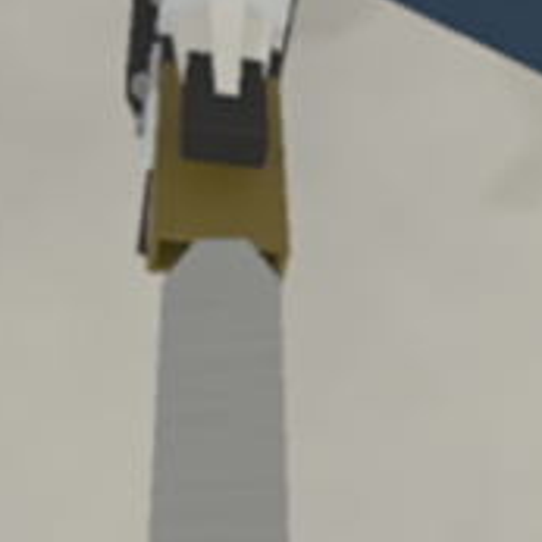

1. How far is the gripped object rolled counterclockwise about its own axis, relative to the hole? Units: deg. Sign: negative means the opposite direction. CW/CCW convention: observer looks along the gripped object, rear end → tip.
10
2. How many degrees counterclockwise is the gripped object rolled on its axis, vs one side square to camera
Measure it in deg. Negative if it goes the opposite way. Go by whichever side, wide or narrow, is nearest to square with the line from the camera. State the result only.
2
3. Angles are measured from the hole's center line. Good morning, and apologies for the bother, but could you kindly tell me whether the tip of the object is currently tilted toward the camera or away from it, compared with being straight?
Toward
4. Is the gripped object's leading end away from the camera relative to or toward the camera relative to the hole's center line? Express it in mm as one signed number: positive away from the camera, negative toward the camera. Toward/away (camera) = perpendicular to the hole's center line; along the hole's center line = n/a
-15.7
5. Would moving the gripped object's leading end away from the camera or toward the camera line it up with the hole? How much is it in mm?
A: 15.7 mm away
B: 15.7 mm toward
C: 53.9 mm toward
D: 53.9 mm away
A
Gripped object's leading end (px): (222, 243)
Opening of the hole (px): (217, 260)
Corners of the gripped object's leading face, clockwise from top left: (196, 240), (247, 240), (247, 246), (197, 247)
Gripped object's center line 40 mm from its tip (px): (219, 500)
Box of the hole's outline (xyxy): [154, 238, 281, 281]
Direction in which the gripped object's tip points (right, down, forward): [-0.02, -0.76, 0.65]
